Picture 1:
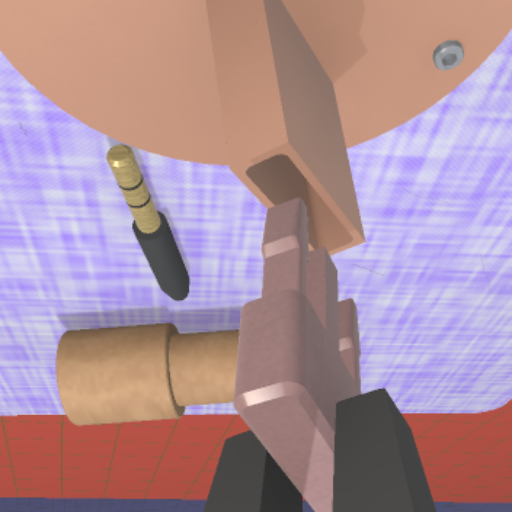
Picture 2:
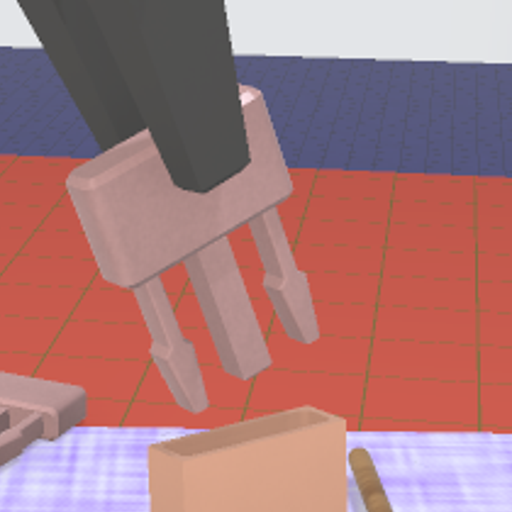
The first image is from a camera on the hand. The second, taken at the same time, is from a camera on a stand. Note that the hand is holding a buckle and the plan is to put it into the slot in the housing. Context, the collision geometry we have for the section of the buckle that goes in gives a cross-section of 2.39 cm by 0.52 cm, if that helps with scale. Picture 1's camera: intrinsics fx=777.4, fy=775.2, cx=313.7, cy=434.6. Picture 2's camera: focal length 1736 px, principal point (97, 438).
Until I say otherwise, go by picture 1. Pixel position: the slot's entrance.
(303, 208)
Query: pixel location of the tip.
(314, 262)
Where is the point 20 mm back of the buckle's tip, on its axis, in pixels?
(314, 363)
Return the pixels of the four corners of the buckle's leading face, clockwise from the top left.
(265, 209), (300, 196), (357, 308), (326, 318)
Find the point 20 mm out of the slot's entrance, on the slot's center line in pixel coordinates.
(325, 328)
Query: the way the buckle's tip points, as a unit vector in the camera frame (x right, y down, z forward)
[0.00, -0.79, 0.62]
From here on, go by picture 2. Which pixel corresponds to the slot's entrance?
(247, 432)
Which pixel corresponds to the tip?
(249, 370)
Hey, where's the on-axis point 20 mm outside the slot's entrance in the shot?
(243, 291)
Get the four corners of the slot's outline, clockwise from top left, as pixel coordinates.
(159, 445), (306, 409), (333, 419), (185, 457)
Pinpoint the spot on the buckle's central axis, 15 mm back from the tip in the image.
(214, 276)
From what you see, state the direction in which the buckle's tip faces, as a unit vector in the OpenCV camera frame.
[0.35, 0.82, 0.45]
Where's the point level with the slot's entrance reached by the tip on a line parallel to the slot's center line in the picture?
(251, 431)
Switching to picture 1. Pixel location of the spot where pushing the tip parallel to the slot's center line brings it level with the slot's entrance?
(305, 210)
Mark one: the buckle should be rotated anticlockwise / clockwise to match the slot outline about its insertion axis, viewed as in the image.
anticlockwise
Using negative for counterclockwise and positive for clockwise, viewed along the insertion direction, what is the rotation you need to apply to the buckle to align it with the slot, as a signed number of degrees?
-4°
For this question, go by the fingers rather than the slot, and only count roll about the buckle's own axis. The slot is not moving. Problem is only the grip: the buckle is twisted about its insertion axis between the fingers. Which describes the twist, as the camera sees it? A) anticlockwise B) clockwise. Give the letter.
B
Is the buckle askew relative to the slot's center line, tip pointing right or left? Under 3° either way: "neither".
right
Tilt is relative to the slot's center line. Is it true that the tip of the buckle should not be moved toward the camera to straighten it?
No
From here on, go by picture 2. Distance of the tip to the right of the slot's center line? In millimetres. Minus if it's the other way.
+0.5
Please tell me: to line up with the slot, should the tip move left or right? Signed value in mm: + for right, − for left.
-0.5
